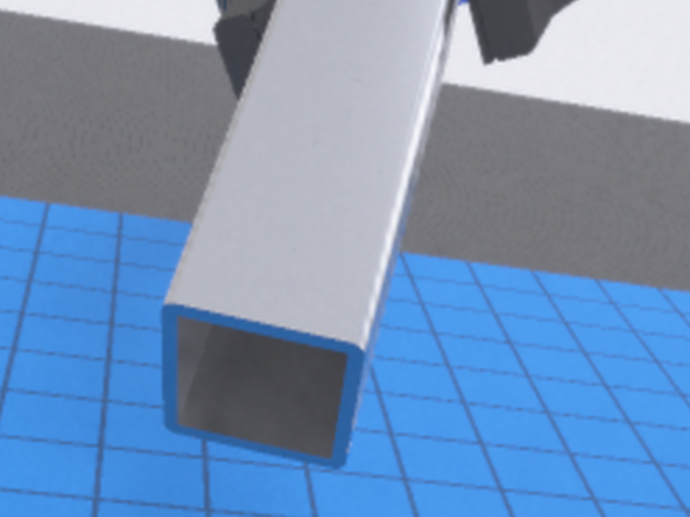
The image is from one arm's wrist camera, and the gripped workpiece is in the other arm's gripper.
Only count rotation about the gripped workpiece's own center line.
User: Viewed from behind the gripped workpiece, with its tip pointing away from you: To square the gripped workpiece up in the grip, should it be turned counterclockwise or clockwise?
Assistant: clockwise
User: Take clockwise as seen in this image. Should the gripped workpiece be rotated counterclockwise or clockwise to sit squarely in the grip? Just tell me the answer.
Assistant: counterclockwise
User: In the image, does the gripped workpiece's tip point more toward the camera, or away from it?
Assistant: toward
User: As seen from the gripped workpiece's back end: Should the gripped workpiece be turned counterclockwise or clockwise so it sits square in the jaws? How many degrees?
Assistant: clockwise, 27°
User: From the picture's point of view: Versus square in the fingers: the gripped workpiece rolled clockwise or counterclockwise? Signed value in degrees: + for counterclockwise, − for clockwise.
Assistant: -27
